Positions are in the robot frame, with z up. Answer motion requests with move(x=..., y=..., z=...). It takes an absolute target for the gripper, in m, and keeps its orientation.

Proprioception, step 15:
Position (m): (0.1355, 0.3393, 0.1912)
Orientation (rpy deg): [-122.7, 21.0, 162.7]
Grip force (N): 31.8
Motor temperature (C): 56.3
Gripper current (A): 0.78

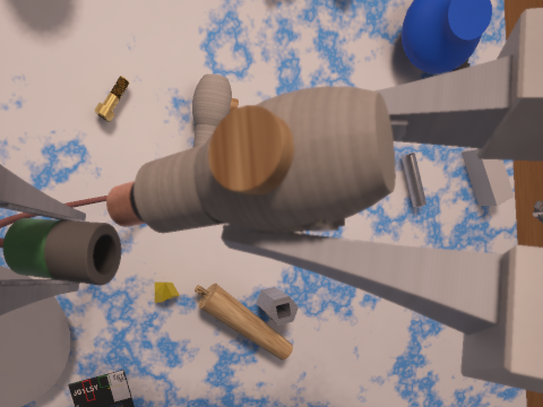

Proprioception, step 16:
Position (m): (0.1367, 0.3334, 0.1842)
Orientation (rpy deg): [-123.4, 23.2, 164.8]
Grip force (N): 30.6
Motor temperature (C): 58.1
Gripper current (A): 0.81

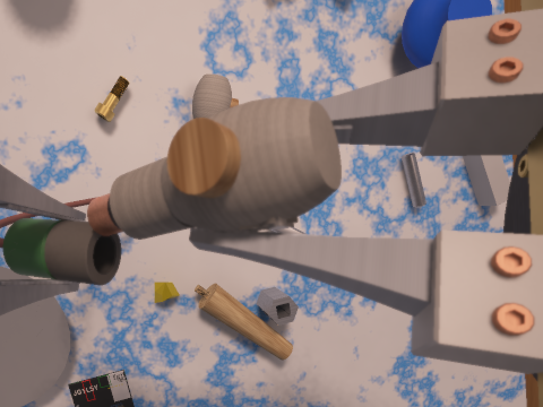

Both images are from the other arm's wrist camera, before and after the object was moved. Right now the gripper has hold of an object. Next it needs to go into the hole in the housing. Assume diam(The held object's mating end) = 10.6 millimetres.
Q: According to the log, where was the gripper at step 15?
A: (0.1355, 0.3393, 0.1912)
